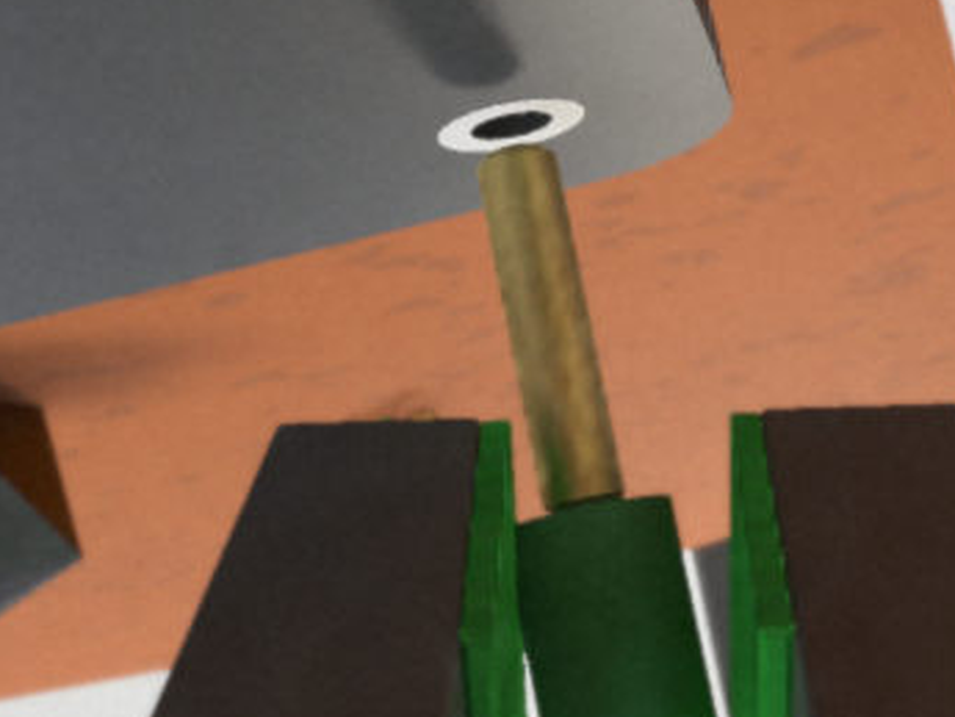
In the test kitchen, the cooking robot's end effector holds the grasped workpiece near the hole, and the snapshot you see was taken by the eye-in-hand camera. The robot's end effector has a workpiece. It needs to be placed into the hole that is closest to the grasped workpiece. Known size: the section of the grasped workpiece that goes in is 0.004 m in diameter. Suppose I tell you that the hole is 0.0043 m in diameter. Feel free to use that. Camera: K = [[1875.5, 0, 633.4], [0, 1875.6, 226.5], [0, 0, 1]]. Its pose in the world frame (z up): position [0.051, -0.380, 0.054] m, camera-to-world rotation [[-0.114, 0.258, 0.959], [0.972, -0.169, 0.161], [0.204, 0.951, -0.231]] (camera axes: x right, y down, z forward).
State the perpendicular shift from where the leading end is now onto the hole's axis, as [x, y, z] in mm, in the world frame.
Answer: [3.6, 0.5, 0.0]
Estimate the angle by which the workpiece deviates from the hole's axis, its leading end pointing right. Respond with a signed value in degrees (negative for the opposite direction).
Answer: 0
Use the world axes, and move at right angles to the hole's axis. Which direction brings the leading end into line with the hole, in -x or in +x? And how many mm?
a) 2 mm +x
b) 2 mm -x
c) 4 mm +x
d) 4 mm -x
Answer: c
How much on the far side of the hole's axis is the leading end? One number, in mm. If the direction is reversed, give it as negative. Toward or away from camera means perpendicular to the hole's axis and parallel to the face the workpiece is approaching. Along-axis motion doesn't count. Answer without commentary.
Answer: -4
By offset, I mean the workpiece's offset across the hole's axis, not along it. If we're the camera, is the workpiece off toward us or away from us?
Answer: toward us
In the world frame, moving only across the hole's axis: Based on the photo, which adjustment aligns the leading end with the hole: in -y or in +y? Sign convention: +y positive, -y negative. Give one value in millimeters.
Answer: 1
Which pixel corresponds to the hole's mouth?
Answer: (511, 125)
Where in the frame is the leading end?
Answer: (514, 152)
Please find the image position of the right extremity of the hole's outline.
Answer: (552, 117)
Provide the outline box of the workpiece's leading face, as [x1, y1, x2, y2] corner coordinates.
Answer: [486, 142, 542, 161]
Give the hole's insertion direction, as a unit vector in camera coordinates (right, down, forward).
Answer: [-0.20, -0.95, 0.23]
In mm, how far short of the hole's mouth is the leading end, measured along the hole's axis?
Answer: 2 mm
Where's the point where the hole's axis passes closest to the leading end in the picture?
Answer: (520, 171)
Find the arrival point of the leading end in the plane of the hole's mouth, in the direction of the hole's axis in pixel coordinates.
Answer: (504, 104)
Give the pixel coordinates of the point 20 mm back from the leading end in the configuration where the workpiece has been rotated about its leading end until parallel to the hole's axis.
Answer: (595, 555)
